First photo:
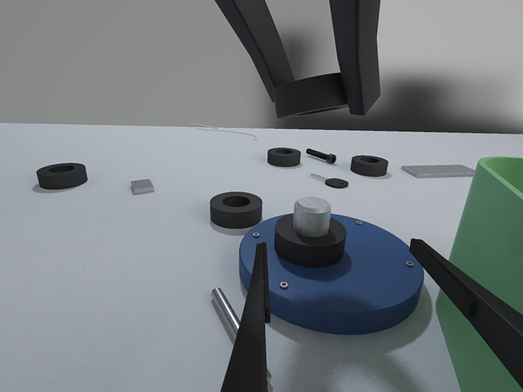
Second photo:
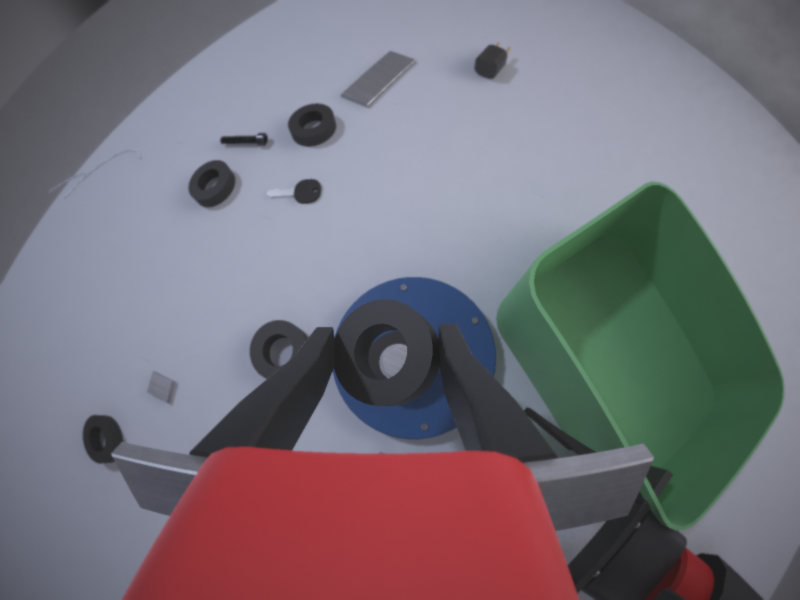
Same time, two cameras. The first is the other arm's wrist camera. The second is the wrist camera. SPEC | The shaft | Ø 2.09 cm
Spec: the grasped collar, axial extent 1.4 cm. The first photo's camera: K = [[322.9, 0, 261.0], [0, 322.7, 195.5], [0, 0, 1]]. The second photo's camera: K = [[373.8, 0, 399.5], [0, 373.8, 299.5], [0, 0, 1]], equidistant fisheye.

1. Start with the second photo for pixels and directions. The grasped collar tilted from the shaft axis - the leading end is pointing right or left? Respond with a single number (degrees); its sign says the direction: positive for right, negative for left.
+17.0
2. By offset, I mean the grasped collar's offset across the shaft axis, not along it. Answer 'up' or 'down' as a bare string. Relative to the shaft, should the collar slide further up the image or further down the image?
up
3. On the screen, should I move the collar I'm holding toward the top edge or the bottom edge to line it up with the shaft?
top
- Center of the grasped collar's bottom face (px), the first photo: (318, 111)
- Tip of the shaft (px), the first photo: (313, 202)
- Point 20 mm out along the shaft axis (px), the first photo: (316, 168)
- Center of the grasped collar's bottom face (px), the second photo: (392, 356)
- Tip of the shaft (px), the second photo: (398, 362)
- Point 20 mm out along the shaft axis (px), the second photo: (396, 357)
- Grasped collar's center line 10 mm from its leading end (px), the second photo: (383, 352)
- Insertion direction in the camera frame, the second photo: [0.04, 0.27, 0.96]
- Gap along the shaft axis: 50.5 mm
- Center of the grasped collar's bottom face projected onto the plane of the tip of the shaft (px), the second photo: (397, 367)
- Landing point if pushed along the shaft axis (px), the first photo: (309, 203)
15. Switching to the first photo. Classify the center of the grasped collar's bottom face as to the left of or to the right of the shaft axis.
Left
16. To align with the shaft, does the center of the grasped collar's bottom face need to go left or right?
Right
